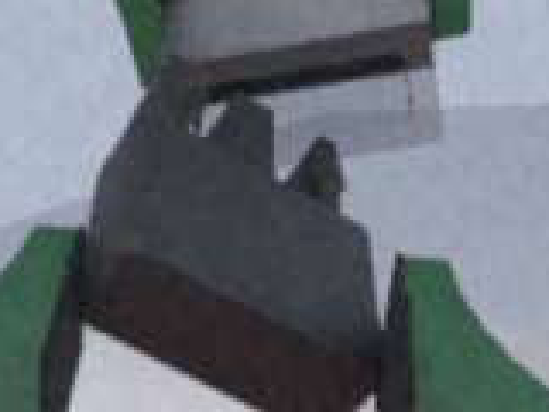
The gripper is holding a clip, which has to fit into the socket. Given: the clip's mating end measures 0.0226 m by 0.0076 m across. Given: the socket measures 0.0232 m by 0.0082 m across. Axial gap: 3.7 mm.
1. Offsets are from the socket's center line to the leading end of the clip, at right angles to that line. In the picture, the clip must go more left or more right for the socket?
More right
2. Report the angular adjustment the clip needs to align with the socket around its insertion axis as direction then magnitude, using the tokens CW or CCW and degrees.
CCW 43.0
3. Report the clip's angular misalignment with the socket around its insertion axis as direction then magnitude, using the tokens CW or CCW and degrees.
CW 43.0
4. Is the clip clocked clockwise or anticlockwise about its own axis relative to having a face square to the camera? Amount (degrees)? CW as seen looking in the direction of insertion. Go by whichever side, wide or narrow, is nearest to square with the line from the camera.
31.1° clockwise
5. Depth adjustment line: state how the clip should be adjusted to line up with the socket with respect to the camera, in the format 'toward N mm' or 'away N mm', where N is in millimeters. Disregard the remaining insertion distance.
toward 1.0 mm
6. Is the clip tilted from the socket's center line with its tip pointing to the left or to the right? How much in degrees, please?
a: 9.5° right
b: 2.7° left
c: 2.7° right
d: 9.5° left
b
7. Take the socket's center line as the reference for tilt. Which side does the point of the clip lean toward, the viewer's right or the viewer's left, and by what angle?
The viewer's left, 2.7°
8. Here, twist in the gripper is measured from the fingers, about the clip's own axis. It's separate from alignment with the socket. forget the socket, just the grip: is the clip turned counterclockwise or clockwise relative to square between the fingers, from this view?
clockwise
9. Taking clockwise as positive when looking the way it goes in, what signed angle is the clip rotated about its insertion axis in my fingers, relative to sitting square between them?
27.6°
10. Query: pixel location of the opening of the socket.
(298, 105)
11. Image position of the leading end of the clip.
(236, 126)
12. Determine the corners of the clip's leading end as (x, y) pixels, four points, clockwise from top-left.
(171, 50), (337, 143), (296, 197), (134, 109)
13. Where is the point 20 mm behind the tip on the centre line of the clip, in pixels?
(233, 226)
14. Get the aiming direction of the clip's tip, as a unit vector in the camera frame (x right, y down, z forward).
[0.09, -0.63, 0.77]
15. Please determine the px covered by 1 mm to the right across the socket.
9.4
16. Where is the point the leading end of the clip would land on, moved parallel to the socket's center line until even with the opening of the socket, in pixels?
(237, 110)
